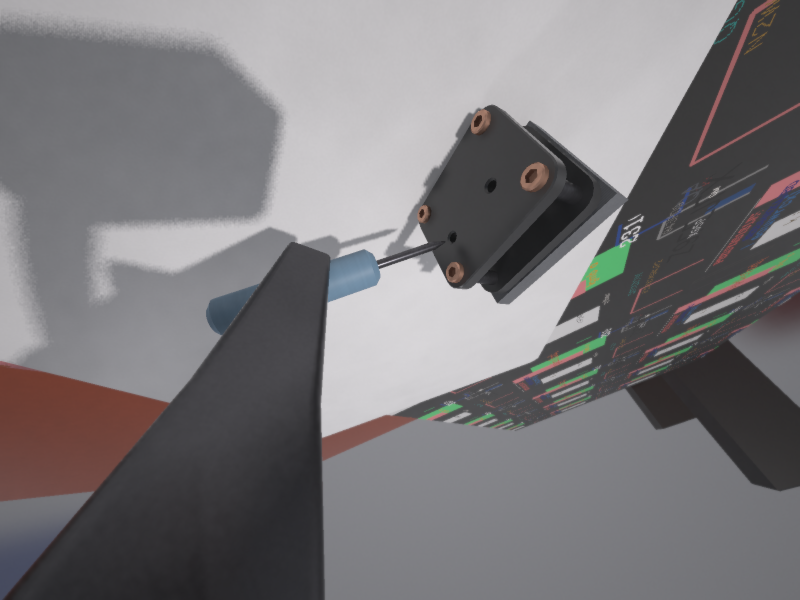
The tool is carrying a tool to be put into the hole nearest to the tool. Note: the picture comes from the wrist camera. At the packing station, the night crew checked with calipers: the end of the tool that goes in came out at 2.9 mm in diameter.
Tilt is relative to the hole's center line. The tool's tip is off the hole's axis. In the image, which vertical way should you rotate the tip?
Down
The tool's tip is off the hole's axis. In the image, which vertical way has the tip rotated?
Up
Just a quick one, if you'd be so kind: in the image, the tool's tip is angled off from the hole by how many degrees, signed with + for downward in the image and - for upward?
-29°
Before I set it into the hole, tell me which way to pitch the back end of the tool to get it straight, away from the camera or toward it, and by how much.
Toward the camera by 13°
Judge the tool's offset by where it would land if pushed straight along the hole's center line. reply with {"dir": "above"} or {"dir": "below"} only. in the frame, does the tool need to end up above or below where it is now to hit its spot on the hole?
{"dir": "above"}
